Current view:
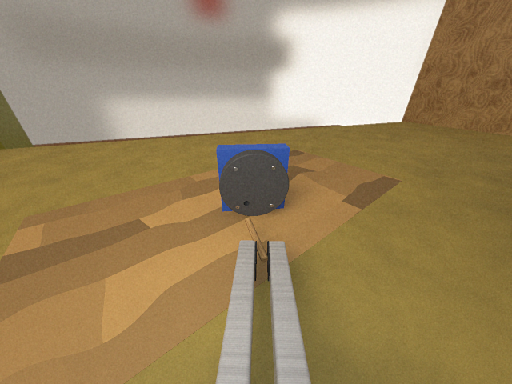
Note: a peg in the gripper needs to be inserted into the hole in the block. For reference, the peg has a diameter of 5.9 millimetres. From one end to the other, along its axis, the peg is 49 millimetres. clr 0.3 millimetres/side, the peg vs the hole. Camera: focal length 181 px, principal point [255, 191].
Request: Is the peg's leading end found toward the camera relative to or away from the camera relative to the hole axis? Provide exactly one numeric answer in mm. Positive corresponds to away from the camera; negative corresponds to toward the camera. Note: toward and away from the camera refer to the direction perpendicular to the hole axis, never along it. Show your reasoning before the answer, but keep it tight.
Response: Tip at [247, 219], hole at [246, 203]
Gap along the axis ≈ 28.5 mm
Pushed straight in, it lands at [246, 204]
Its miss has a component of 0.6 px away from the camera
Scale that way ≈ 0.77 px/mm
Offset = 0.6 / 0.77 = 0.8 mm
=> 0.8
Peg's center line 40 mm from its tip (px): [260, 250]
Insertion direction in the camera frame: [-0.09, -0.48, 0.87]
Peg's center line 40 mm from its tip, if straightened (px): [250, 252]
